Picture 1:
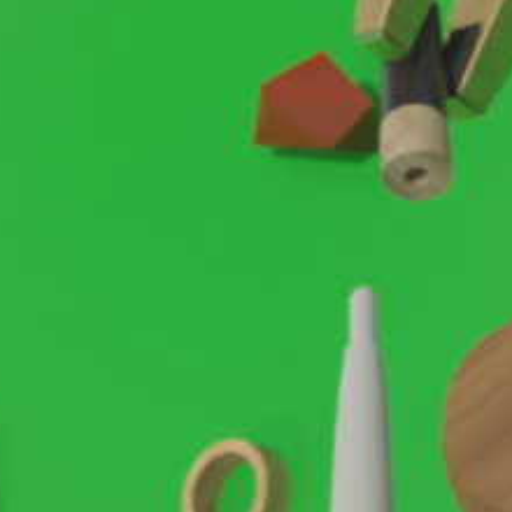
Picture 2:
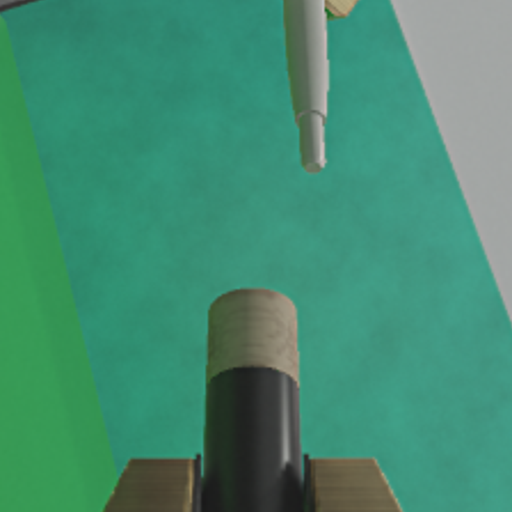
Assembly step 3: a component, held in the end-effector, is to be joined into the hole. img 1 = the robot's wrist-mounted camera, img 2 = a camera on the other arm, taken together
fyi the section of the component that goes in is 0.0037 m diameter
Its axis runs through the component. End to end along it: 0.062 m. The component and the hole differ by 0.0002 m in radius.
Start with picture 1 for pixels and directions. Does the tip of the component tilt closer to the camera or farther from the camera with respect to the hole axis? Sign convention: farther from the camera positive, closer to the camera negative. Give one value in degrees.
0.0
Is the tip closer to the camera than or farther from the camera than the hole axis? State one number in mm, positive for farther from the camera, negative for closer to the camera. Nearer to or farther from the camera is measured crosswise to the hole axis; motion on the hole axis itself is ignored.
-5.0
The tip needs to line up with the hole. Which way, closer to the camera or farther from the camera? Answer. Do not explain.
farther
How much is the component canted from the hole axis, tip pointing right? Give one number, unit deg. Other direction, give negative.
0.0
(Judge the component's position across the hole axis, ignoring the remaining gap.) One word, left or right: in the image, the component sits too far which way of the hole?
left
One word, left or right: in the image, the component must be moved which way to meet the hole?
right
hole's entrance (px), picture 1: [417, 176]
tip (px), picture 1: [364, 292]
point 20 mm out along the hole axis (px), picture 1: [421, 277]
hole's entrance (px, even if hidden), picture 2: [252, 313]
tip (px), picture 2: [313, 168]
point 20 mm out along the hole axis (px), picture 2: [252, 190]
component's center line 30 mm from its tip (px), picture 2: [305, 32]
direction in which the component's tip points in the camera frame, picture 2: [0.00, 0.65, -0.76]
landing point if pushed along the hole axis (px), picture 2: [322, 325]
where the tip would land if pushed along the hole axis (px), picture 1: [365, 154]
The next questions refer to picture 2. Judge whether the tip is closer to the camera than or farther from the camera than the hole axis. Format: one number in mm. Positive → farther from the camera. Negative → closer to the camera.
2.9
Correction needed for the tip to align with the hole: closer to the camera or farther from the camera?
closer
